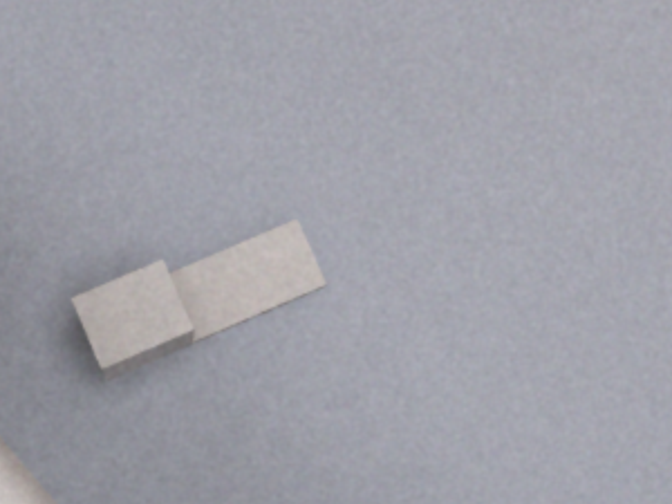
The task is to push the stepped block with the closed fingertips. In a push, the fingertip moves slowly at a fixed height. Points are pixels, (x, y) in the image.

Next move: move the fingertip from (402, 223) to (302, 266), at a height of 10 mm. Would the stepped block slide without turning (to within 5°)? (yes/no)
yes
